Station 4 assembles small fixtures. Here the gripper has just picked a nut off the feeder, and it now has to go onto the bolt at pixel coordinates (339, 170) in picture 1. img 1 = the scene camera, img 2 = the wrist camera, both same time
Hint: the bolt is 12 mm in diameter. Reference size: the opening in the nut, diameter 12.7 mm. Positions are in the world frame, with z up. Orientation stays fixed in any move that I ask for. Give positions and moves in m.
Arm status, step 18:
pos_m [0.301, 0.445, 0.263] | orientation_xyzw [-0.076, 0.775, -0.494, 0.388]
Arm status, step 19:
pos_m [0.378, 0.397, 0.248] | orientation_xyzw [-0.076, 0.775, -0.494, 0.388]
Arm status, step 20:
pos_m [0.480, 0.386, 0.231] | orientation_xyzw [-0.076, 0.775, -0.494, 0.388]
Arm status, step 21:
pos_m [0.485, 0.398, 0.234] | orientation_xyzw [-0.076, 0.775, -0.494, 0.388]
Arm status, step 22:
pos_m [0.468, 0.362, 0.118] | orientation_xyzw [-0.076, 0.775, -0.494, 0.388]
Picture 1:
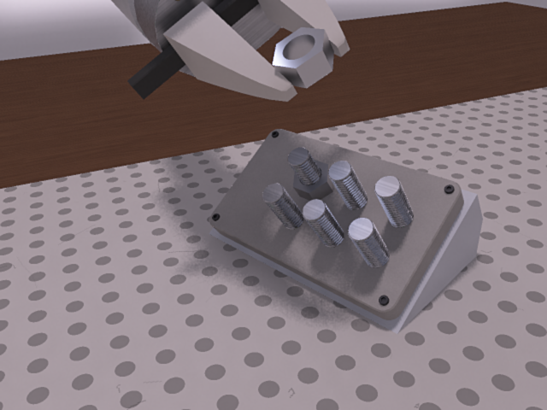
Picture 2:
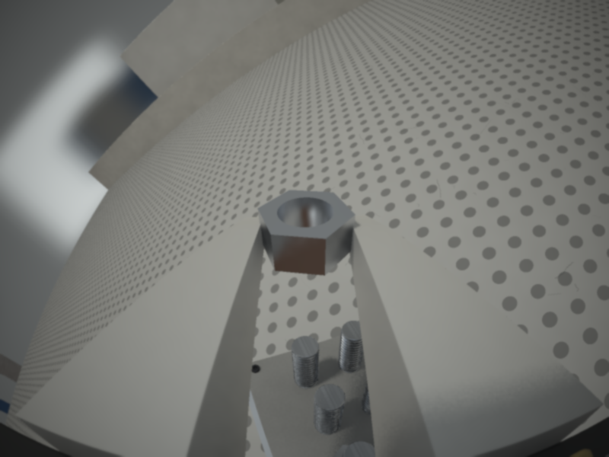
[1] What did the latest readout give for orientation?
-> [-0.076, 0.775, -0.494, 0.388]

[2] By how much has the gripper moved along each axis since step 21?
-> [-0.017, -0.036, -0.116]

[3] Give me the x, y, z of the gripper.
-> [0.468, 0.362, 0.118]
